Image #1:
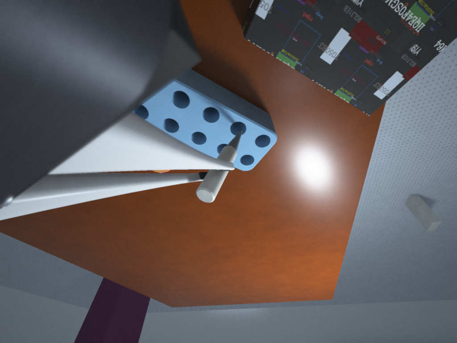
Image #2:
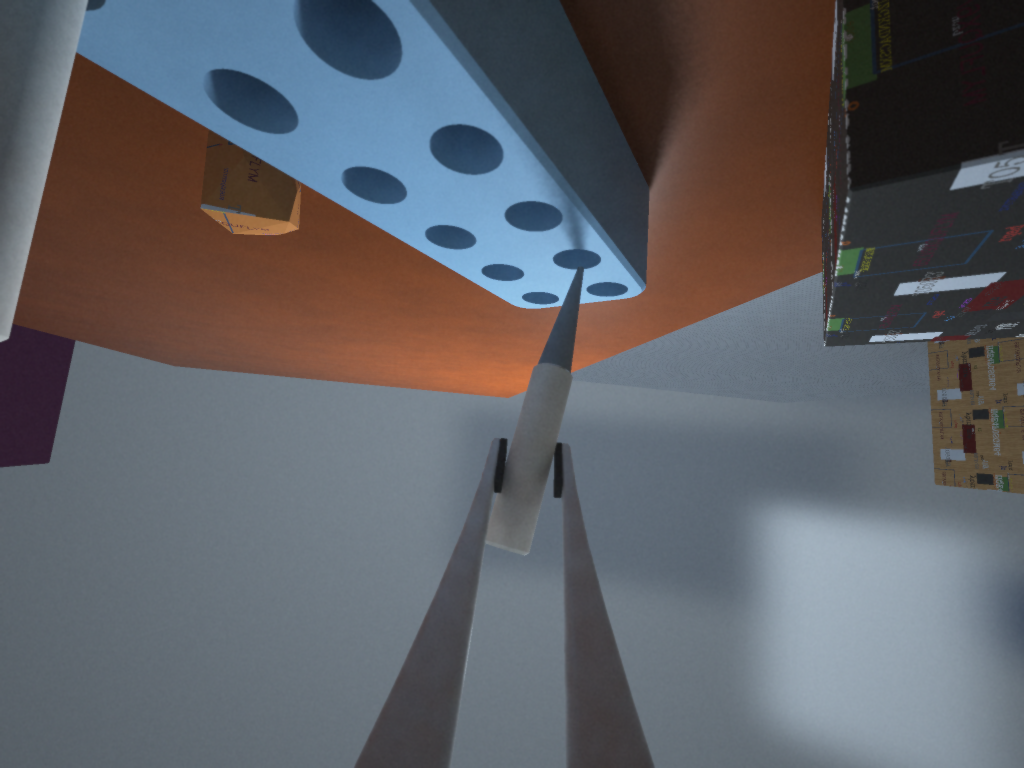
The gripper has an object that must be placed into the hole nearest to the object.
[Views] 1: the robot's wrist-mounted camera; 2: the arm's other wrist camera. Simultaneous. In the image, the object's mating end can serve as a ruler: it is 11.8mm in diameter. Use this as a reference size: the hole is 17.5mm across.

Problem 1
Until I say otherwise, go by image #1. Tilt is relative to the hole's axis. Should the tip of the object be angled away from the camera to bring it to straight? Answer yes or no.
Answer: no

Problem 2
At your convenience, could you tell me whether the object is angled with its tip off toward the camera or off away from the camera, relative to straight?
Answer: Away

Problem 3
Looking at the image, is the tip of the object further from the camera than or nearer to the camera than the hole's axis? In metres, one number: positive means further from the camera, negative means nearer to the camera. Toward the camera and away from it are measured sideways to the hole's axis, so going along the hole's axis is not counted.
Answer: 0.0021
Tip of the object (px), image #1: (241, 131)
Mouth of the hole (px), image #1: (238, 128)
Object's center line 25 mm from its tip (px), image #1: (235, 142)
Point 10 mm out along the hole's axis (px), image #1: (238, 134)
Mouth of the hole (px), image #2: (576, 259)
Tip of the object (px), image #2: (581, 268)
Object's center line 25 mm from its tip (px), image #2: (565, 326)
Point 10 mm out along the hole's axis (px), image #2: (575, 286)
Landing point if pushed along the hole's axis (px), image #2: (581, 264)
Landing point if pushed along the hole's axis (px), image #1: (241, 130)
